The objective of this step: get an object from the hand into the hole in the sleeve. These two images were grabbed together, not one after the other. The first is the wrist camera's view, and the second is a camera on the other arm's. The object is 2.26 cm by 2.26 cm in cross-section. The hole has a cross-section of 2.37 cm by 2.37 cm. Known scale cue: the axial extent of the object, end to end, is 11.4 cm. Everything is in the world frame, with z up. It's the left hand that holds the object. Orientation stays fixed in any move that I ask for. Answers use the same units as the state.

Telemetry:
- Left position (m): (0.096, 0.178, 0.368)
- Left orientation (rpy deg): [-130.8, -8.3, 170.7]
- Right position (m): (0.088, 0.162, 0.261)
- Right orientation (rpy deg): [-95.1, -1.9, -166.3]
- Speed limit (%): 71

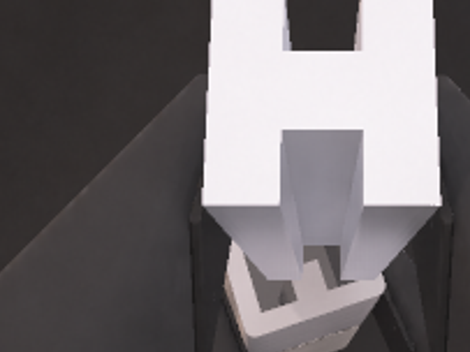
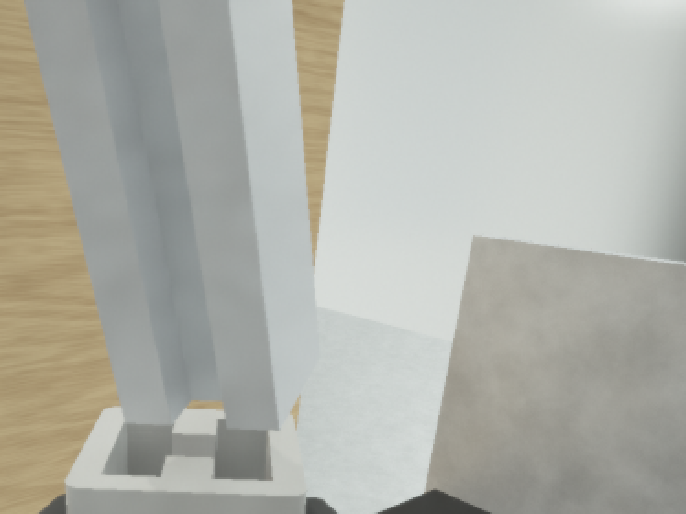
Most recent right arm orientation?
[-95.1, -1.9, -166.3]
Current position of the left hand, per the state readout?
(0.096, 0.178, 0.368)
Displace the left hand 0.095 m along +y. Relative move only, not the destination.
(0.000, 0.095, 0.000)
